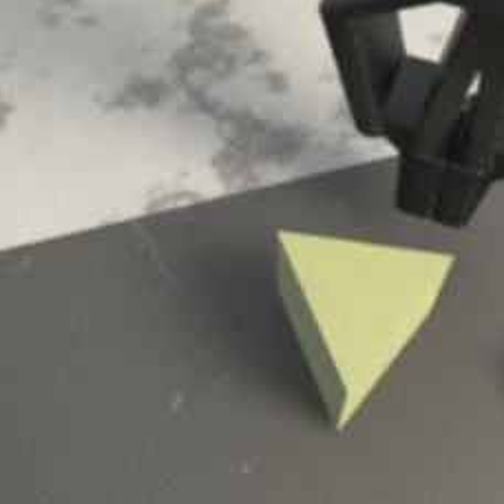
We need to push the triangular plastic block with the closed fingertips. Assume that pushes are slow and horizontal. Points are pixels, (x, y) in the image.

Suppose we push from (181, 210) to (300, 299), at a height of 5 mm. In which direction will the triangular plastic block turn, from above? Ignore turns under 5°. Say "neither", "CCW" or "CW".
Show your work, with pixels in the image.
In the image, it goes mostly right.
The center of mass is at (353, 318). Projected to the push's height, it's at (349, 335).
The push's line passes through the center of mass.
Pushing right, through the center of mass, slides it with almost no turn.
Answer: neither
